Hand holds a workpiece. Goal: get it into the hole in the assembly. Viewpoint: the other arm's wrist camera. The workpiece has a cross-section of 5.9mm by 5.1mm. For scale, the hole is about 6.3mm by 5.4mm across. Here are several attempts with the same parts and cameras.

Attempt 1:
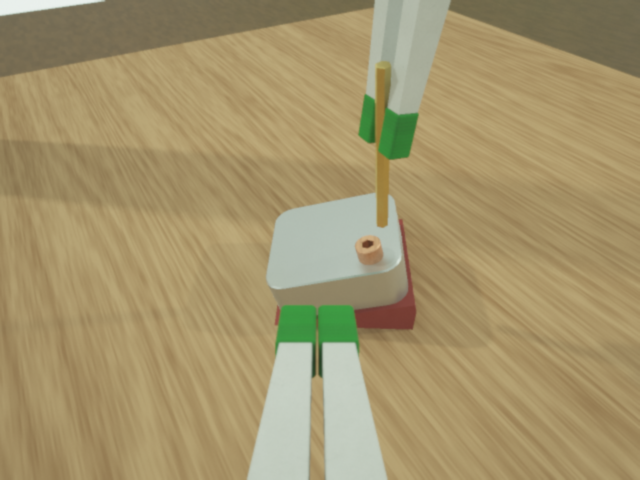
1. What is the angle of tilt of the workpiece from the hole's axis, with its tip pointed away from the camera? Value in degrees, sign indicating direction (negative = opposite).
6
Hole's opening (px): (367, 243)

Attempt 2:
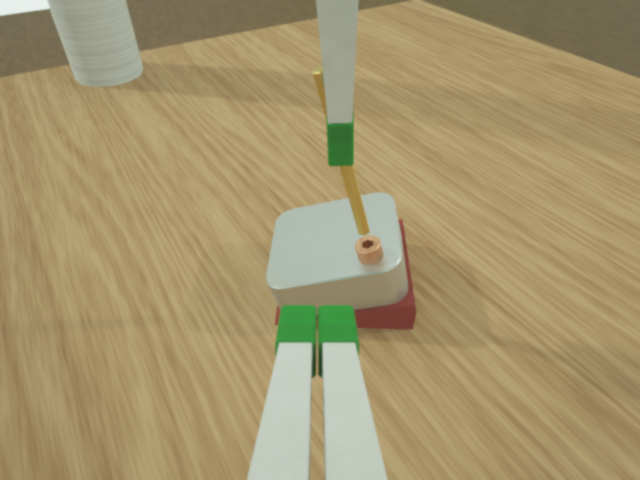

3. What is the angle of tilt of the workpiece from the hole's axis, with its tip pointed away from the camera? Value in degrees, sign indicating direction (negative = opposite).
0
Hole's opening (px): (367, 243)
